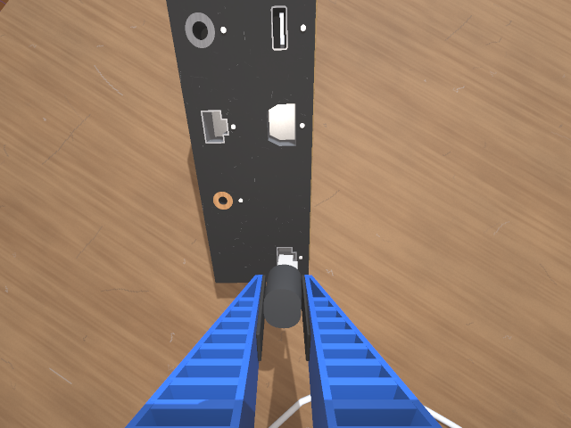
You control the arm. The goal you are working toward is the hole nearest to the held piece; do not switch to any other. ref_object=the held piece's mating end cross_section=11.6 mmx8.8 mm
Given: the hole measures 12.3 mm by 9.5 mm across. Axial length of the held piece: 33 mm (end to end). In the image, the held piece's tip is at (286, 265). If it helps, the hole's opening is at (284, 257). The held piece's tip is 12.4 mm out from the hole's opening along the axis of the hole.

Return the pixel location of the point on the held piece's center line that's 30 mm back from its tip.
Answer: (282, 303)
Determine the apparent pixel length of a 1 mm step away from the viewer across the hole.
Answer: 1.5
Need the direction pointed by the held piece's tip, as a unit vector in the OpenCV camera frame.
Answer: [0.05, -0.29, 0.95]
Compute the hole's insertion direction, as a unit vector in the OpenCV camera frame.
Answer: [0.00, -0.44, 0.90]
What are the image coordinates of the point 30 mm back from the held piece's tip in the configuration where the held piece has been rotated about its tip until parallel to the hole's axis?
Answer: (286, 313)
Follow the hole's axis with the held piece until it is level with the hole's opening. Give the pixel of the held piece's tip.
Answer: (285, 251)
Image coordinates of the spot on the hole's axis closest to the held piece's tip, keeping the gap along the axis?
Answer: (284, 272)
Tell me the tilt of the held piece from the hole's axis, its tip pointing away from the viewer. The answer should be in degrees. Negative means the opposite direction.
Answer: 8.9
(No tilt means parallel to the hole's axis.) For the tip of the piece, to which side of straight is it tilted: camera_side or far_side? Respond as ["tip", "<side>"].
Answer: ["tip", "far_side"]
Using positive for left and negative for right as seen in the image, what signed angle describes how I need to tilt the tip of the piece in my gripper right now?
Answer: 2.7°
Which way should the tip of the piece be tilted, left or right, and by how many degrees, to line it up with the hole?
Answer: Left, 2.7 degrees
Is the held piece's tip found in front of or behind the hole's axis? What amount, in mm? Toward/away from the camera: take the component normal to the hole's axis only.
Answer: In front, 4 mm
